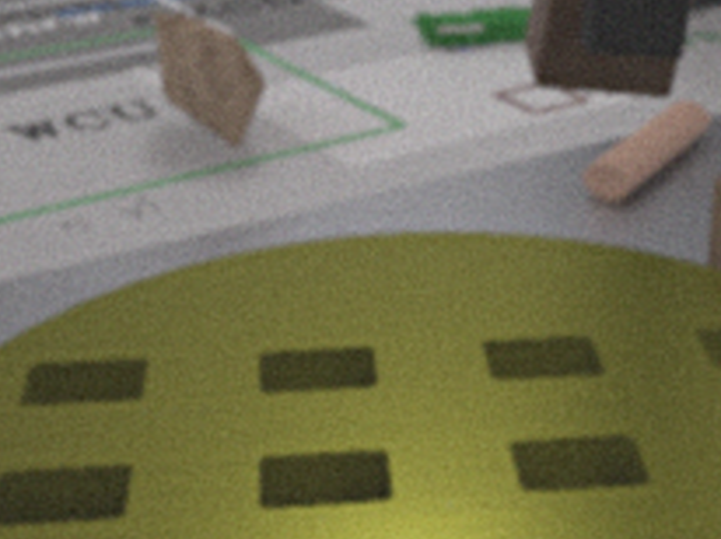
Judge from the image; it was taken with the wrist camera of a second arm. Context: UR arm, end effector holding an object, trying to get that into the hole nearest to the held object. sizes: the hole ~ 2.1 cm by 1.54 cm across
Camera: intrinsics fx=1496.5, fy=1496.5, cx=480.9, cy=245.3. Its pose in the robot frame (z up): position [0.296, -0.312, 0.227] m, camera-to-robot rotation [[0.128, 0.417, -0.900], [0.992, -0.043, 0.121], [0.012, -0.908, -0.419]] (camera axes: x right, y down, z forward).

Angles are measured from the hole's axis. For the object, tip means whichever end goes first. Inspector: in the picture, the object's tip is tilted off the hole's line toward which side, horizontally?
Left

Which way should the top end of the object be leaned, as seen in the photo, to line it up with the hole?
Left

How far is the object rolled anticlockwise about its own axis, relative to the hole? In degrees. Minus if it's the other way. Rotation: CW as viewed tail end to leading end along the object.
-1

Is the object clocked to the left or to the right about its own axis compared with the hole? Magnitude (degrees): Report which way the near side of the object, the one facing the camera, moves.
1° left

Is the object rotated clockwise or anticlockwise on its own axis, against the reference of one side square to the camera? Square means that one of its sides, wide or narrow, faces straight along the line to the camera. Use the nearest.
Anticlockwise

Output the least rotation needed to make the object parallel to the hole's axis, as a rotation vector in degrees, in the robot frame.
[6, -10, 0]

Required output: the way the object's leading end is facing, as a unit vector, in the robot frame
[-0.17, -0.11, -0.98]

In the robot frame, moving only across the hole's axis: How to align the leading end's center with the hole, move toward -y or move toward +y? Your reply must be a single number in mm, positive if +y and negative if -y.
0.0

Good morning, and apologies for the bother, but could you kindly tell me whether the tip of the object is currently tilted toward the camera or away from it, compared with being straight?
Away

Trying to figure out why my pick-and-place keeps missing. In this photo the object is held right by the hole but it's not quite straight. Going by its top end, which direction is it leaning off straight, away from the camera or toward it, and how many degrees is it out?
Toward the camera, 8°

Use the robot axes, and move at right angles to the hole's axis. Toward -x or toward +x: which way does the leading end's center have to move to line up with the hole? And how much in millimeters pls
0.2 mm +x
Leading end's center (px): (596, 70)
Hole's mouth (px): (578, 462)
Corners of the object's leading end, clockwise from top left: (523, 42), (653, 53), (672, 99), (535, 88)
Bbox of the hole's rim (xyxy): [507, 433, 652, 493]
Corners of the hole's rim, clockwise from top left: (507, 441), (631, 433), (652, 484), (521, 493)
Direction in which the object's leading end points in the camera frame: [-0.14, 0.82, 0.55]
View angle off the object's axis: 64°
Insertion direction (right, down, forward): [-0.01, 0.91, 0.42]
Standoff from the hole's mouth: 66.5 mm
